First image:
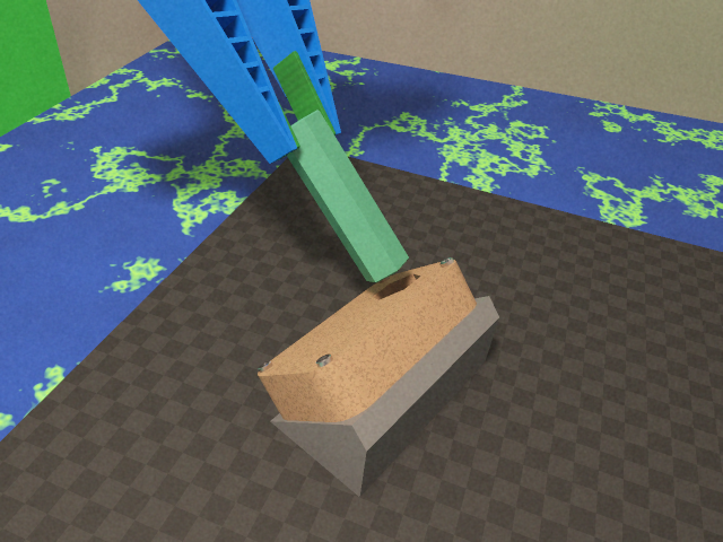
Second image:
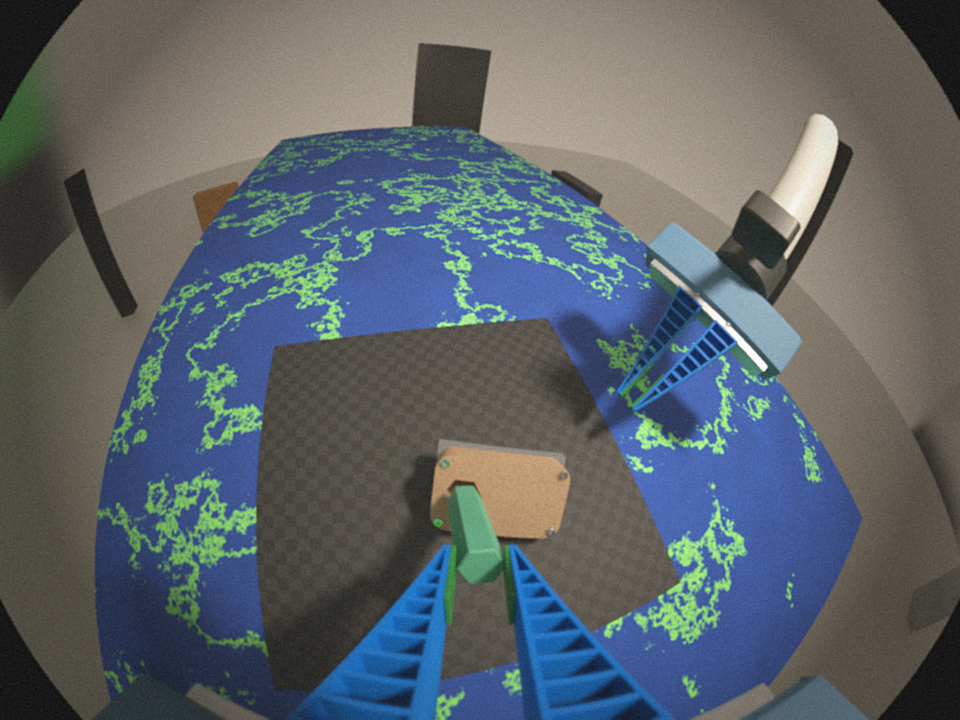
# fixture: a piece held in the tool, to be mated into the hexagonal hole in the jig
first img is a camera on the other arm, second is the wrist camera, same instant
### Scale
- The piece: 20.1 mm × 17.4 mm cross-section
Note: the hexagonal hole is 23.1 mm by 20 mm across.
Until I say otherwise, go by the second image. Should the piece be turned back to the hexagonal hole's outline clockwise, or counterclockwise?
clockwise

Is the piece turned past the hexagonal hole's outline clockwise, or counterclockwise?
counterclockwise

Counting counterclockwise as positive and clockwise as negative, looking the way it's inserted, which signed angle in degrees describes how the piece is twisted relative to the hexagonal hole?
8°

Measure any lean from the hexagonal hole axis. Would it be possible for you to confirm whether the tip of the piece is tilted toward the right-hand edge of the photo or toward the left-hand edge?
It is tilted toward the left-hand edge.

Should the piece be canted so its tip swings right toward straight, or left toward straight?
Right

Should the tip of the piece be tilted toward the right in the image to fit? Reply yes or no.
yes

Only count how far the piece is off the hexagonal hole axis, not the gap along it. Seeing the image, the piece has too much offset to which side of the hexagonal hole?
The right

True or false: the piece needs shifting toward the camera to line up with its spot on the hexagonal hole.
False

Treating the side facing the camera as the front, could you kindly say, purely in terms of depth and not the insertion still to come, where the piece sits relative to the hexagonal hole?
In front of it

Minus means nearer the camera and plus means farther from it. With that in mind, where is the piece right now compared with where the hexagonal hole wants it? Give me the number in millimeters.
-1.1 mm
